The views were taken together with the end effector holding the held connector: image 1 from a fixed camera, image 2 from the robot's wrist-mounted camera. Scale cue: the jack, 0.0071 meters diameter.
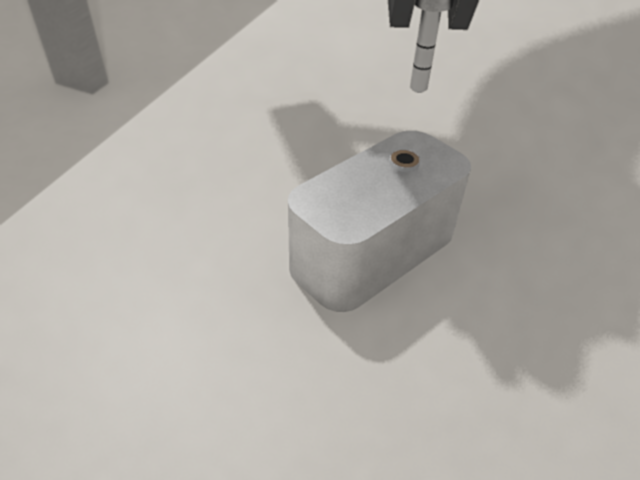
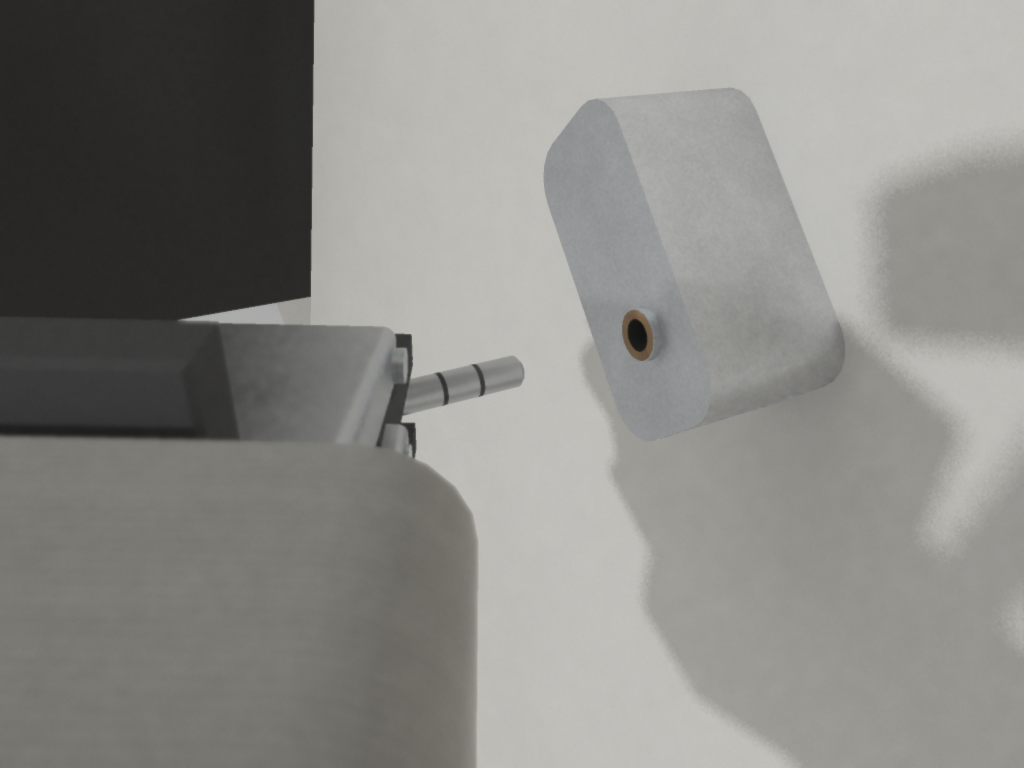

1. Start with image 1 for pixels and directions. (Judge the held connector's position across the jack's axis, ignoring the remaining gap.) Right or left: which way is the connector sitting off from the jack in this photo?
right
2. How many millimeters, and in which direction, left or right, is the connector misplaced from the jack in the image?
0.7 mm, right
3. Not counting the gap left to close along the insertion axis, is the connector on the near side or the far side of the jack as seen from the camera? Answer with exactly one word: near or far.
far
